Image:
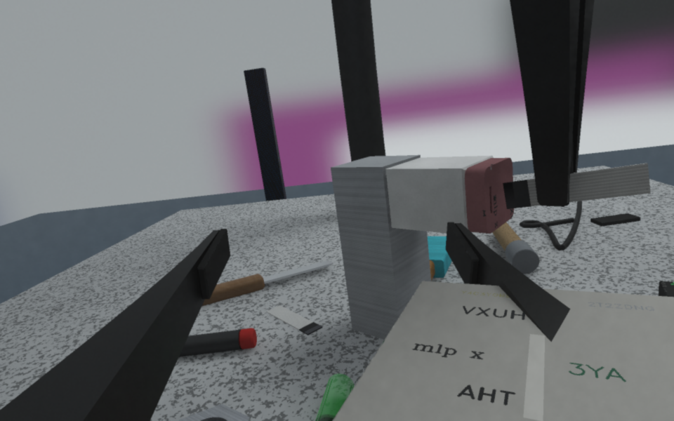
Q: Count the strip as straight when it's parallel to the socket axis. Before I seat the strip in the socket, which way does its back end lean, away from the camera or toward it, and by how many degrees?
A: Away from the camera, by 13 degrees.

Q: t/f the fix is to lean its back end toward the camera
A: true

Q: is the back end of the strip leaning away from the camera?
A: yes

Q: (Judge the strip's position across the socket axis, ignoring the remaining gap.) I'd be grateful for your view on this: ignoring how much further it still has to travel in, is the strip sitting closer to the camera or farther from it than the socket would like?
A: closer

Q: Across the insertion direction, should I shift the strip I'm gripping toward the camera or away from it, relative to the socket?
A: I should shift it away from the camera.

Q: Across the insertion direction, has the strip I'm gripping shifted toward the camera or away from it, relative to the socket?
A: It has shifted toward the camera.

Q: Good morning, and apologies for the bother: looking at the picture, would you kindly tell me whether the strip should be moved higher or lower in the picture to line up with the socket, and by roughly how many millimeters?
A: Lower, by 2 mm

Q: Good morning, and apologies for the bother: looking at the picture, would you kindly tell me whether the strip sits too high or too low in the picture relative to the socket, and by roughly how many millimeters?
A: Too high, by 2 mm

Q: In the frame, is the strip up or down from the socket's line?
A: It's up from the line in the frame.

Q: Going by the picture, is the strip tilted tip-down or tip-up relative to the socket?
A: tip-down
